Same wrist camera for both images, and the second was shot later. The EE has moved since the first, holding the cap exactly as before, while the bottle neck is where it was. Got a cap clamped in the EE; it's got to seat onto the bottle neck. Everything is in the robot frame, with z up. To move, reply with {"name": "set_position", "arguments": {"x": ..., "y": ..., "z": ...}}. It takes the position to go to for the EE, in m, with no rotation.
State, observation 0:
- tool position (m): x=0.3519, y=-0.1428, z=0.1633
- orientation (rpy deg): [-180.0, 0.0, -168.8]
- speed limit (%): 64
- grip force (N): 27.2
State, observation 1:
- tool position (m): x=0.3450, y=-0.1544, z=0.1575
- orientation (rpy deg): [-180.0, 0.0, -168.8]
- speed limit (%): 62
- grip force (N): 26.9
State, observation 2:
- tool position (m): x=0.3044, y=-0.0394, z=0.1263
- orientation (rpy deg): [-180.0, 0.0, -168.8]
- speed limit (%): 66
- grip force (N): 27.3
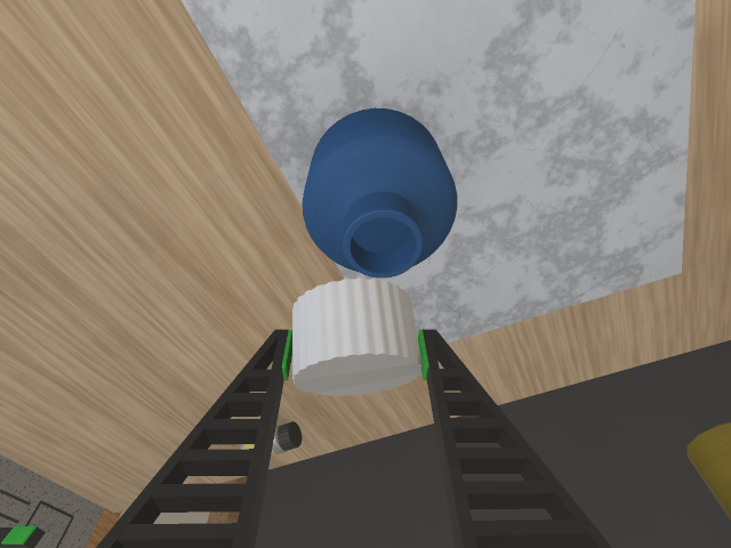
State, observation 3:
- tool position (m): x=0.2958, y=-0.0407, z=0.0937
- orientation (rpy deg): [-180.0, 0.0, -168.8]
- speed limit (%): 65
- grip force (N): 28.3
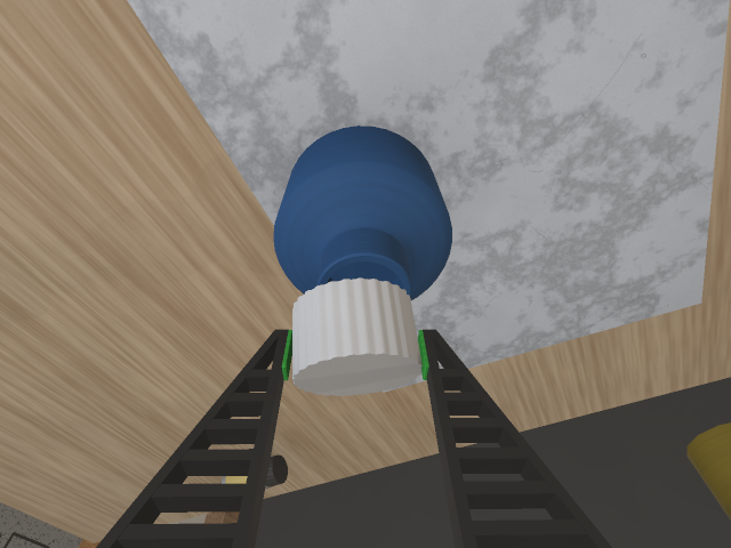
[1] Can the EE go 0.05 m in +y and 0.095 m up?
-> {"name": "set_position", "arguments": {"x": 0.2958, "y": 0.0093, "z": 0.1887}}
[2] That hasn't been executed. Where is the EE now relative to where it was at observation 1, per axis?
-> x=-0.0492, y=0.1137, z=-0.0638
